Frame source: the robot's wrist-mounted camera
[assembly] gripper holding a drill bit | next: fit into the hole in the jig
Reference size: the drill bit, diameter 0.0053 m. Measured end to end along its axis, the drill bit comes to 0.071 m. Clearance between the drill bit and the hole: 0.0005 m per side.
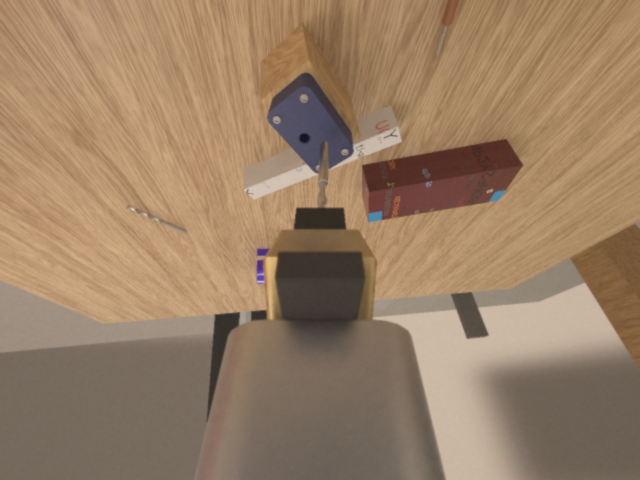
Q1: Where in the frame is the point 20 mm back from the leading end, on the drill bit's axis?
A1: [323, 168]

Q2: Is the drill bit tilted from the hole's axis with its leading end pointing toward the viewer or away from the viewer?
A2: Toward

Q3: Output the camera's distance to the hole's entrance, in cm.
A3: 17.9 cm

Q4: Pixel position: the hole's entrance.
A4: [304, 138]

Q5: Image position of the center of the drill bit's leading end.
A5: [324, 144]

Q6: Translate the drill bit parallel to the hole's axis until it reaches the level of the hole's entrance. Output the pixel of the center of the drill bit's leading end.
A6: [324, 137]

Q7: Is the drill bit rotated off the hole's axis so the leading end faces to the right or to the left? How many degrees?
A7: 1° right

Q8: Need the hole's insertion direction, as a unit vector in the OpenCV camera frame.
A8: [0.01, -0.77, 0.64]

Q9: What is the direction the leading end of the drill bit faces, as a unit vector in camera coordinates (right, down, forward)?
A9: [0.04, -0.82, 0.57]

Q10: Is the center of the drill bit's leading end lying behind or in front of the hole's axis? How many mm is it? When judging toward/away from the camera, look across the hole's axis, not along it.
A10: 2 mm in front

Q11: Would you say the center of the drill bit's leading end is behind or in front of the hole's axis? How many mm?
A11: 2 mm in front
